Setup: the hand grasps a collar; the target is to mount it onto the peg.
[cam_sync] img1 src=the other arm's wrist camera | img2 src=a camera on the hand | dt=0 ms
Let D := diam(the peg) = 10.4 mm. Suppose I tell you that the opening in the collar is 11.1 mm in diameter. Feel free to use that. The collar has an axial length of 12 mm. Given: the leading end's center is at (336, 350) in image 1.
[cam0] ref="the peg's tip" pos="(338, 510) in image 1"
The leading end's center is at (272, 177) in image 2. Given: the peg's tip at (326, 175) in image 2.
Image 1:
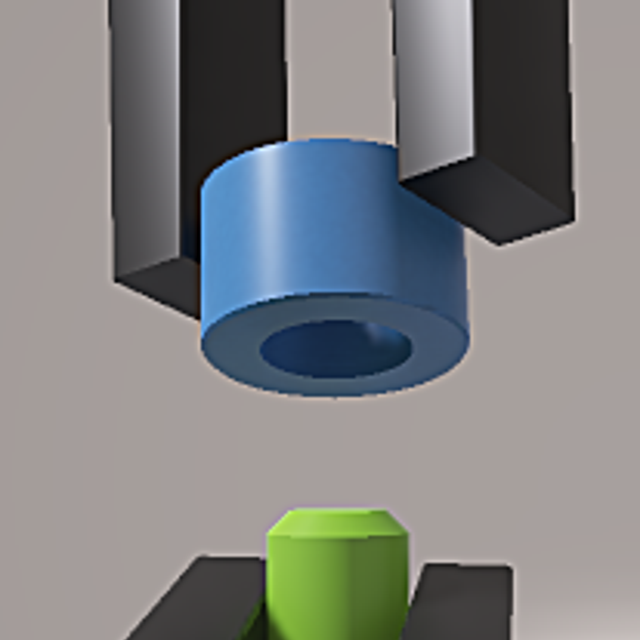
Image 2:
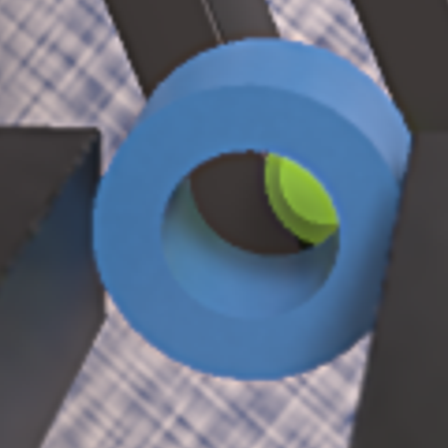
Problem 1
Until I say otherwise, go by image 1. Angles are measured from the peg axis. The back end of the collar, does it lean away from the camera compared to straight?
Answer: Yes
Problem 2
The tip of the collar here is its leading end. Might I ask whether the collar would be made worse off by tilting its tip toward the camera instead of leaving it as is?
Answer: Yes
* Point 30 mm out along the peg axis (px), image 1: (337, 102)
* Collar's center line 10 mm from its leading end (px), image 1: (334, 227)
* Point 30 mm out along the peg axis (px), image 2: (169, 184)
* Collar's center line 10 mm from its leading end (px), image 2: (254, 224)
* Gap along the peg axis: 12 mm
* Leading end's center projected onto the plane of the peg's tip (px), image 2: (327, 174)
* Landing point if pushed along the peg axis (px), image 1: (337, 510)
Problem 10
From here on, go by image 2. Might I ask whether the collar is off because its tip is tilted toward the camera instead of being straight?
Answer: No
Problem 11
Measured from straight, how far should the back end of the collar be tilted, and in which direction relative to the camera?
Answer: 12°, away from the camera
